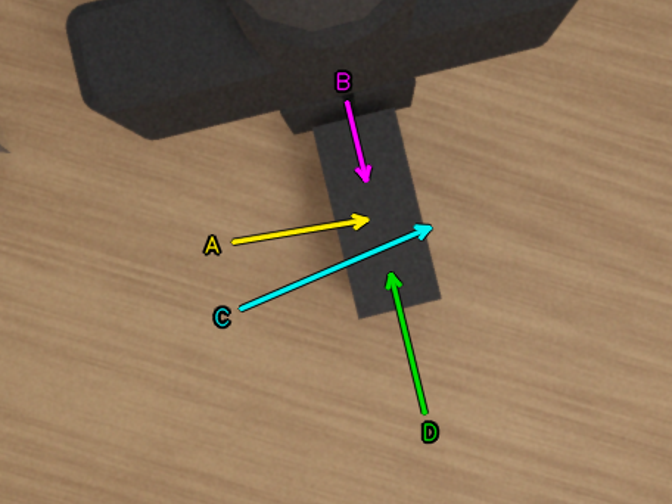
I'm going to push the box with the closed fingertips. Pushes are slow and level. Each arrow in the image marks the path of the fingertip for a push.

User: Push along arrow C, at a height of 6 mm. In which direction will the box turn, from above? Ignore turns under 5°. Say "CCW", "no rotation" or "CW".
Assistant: CCW
